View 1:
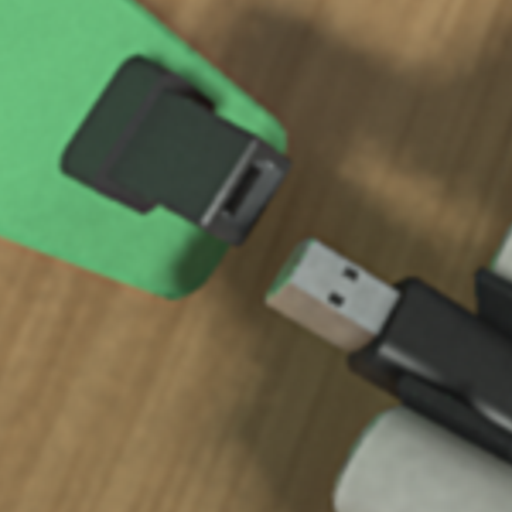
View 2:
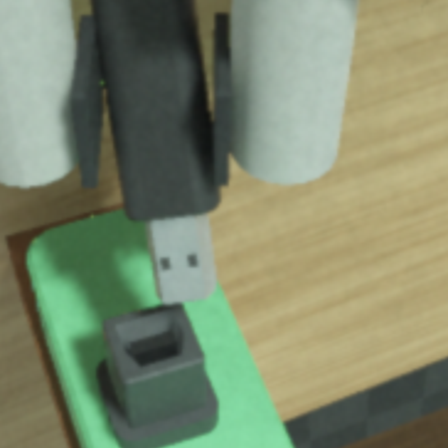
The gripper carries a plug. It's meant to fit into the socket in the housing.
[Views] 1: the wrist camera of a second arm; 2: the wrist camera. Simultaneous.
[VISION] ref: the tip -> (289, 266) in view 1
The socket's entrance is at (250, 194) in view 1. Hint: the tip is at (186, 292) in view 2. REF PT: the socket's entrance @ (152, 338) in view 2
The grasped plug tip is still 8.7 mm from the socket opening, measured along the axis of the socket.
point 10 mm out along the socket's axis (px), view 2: (149, 296)
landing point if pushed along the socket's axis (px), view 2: (187, 329)
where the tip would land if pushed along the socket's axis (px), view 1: (226, 231)
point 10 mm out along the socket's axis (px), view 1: (323, 233)
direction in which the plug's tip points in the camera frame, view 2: [0.13, 0.84, 0.52]

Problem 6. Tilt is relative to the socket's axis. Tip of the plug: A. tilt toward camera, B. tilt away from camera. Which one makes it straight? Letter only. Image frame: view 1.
B

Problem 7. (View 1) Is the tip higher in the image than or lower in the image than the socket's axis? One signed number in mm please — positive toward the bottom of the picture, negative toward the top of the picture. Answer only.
+5.0

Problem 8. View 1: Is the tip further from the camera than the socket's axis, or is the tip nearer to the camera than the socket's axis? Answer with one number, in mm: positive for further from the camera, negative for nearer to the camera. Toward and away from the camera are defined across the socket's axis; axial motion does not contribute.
-0.3
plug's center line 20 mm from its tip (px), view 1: (433, 354)

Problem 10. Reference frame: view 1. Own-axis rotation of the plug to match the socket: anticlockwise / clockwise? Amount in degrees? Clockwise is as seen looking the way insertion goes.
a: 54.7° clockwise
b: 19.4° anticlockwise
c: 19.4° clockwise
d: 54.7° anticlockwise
b

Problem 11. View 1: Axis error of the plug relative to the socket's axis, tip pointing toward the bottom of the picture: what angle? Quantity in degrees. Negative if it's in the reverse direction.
-3.8
